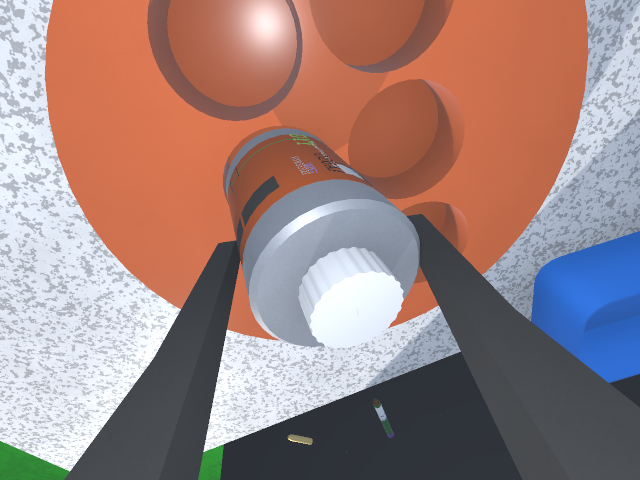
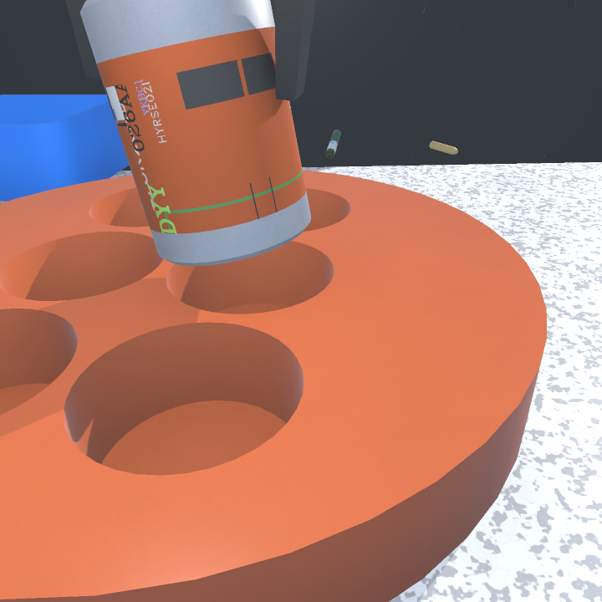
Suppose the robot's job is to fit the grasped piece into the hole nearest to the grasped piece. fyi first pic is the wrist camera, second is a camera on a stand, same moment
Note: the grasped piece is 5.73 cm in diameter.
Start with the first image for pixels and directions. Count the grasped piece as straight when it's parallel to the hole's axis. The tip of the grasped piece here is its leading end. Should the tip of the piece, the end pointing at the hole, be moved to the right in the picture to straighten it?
Yes
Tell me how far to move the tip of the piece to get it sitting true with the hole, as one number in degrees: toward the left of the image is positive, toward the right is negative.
-10°
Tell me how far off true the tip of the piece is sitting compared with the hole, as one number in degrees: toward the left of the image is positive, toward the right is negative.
10°
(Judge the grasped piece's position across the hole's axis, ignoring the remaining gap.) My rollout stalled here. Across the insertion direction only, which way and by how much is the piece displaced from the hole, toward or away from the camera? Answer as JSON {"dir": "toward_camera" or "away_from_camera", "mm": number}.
{"dir": "toward_camera", "mm": 8}
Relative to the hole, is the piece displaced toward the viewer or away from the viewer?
Toward the viewer
